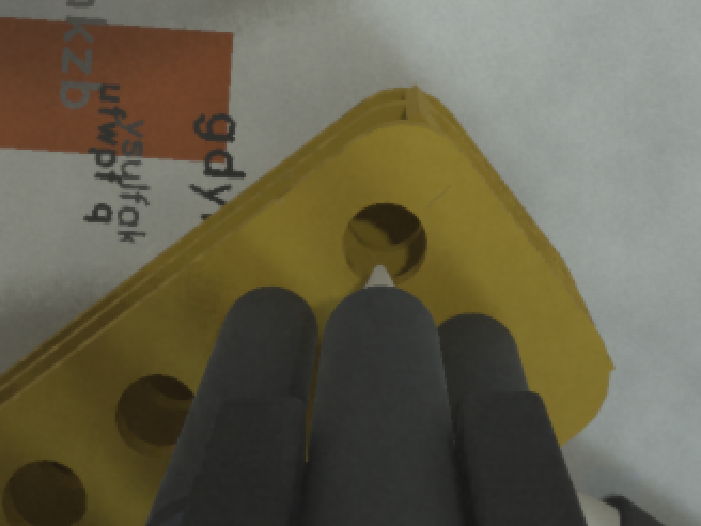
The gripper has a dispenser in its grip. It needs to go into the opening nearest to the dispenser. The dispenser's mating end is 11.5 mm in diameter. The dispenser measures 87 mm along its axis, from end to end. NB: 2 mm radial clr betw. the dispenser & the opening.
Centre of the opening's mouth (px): (385, 244)
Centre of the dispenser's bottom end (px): (379, 271)
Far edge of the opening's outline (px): (384, 286)
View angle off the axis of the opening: 21°
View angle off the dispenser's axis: 20°
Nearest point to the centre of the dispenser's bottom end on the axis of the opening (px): (384, 249)
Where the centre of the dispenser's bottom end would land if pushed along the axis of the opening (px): (379, 266)

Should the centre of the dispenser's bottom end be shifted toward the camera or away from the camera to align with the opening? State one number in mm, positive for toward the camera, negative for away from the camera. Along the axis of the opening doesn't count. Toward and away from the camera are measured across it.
4

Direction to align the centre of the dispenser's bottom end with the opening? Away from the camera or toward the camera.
Toward

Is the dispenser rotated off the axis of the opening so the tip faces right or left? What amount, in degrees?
1° left

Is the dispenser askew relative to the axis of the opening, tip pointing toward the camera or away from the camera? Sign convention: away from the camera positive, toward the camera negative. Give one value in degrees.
3

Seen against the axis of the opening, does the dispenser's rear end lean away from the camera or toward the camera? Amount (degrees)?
3° toward
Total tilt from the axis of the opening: 3°
